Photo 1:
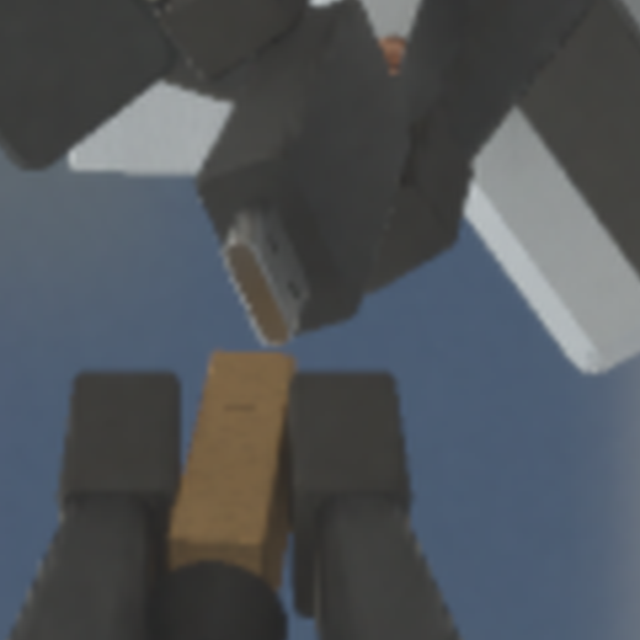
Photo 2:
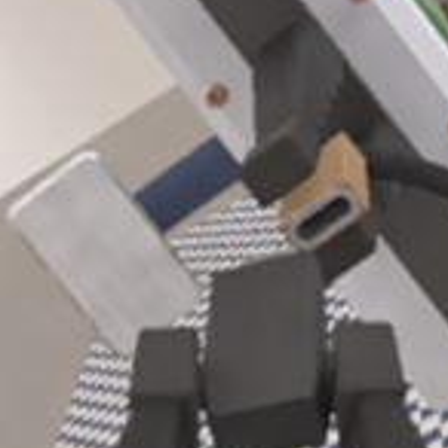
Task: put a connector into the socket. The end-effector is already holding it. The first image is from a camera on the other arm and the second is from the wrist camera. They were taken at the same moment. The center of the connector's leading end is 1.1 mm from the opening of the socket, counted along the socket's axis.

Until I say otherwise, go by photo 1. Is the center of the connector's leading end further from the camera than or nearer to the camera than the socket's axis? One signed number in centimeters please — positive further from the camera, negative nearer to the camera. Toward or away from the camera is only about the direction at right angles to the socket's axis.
-0.9

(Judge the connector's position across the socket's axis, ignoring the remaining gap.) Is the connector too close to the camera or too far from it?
Too close

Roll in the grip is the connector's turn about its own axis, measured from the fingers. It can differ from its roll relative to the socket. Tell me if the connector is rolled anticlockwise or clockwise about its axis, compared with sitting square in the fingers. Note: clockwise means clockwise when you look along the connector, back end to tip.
Anticlockwise

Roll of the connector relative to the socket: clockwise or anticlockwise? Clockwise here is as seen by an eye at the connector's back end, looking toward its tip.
Clockwise

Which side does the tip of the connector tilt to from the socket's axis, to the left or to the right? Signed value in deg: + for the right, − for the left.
-4.8

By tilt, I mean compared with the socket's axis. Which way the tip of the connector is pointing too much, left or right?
It points too much to the left.

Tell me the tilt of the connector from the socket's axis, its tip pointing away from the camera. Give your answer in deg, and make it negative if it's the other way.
2.5
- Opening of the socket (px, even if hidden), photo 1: (254, 425)
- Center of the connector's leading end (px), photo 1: (257, 294)
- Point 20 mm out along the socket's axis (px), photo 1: (278, 298)
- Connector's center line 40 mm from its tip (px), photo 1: (346, 76)
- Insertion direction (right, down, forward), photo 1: [-0.10, 0.35, -0.93]
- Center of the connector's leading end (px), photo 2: (268, 260)
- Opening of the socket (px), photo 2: (323, 218)
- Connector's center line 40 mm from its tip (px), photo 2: (266, 420)
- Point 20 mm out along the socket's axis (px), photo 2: (323, 270)
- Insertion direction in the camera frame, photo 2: [0.04, -0.27, 0.96]
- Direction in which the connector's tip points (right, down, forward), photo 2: [0.01, -0.35, 0.94]
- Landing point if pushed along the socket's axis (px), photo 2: (269, 258)
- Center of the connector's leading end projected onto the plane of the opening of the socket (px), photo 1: (255, 301)

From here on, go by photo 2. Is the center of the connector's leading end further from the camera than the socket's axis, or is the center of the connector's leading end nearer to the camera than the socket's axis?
Further

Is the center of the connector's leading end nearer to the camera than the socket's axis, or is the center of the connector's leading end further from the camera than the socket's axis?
Further
